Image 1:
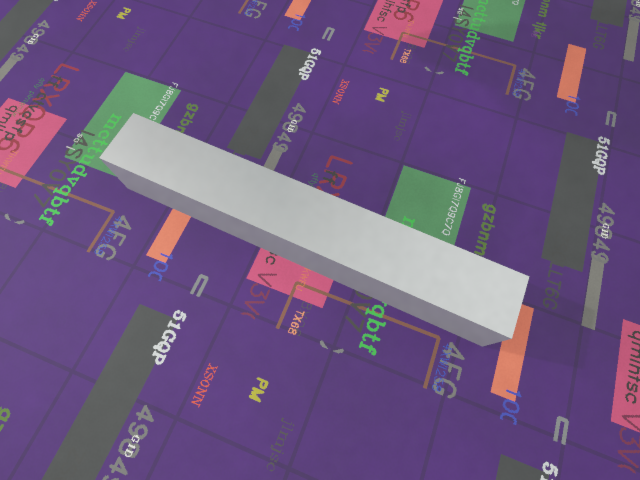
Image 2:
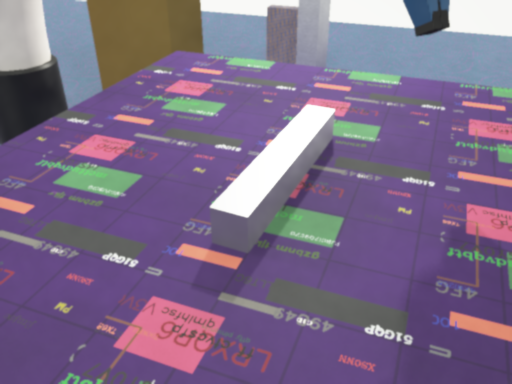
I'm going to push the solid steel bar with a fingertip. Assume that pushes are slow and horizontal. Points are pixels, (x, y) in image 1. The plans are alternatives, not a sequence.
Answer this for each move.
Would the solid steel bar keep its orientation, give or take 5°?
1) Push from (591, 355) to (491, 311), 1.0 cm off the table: Yes
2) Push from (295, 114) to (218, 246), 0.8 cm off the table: No
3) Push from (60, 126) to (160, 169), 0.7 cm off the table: Yes
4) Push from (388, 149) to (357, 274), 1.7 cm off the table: No
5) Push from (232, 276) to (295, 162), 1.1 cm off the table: No
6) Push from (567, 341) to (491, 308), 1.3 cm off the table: Yes
